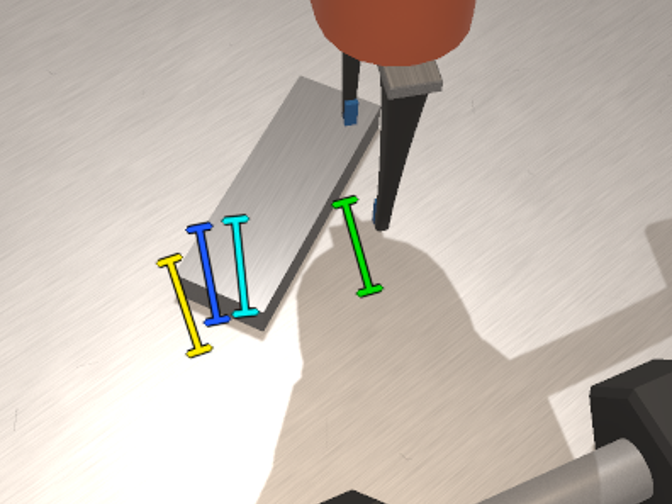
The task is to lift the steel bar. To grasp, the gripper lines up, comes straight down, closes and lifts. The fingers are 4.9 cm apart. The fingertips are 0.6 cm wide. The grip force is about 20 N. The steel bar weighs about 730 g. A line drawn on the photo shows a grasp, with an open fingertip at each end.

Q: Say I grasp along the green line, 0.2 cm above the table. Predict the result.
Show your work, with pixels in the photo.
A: Open fingertips: [344, 202] and [369, 290]
Way in: a finger hits the steel bar at [339, 178].
Answer: A finger hits the steel bar on the way in.
